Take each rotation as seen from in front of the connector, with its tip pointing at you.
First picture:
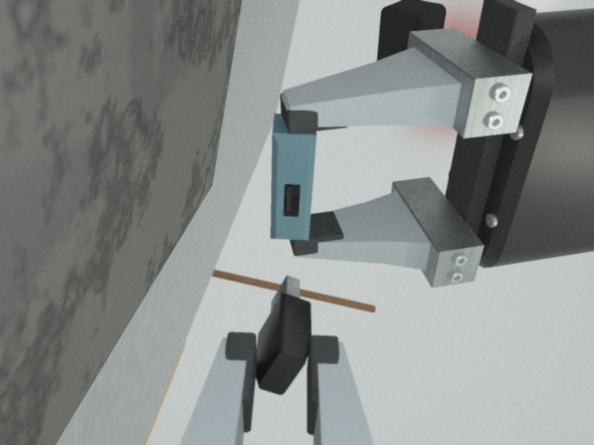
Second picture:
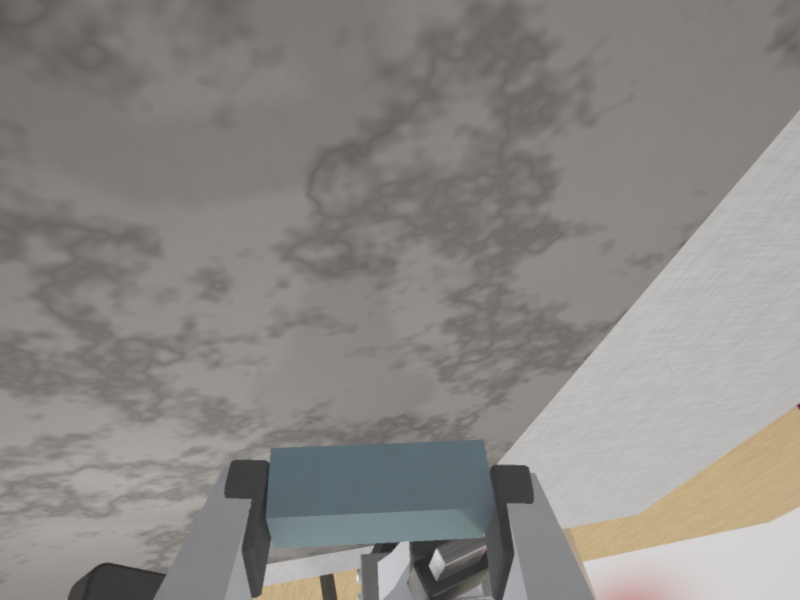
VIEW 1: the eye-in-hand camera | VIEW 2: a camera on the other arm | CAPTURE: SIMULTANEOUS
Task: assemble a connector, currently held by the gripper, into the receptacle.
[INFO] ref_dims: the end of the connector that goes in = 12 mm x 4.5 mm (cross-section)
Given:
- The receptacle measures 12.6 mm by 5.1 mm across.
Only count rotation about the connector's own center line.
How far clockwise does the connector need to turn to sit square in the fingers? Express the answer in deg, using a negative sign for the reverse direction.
22.2
